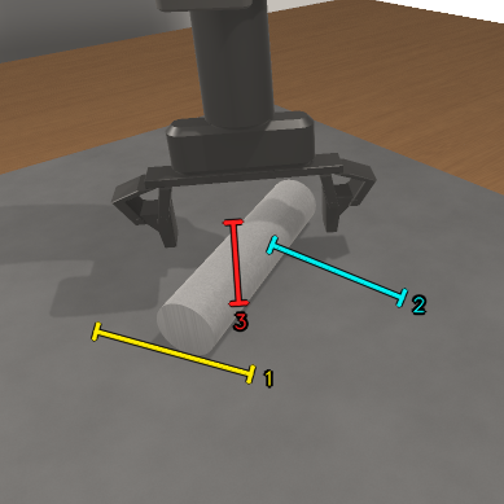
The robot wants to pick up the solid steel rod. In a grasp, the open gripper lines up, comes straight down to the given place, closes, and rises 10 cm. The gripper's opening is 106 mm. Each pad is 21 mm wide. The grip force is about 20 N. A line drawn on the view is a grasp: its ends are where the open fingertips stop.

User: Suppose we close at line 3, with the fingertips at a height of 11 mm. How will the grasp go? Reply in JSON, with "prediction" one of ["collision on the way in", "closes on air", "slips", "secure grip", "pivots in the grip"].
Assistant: {"prediction": "collision on the way in"}
